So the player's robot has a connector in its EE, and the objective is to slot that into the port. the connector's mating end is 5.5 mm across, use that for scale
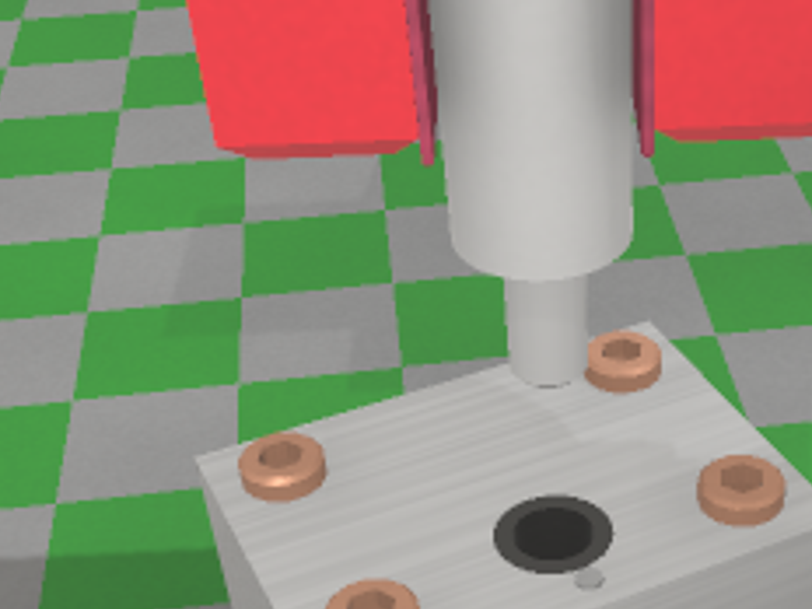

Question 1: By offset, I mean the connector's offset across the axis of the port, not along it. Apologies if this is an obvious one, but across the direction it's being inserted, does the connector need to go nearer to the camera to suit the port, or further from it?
nearer
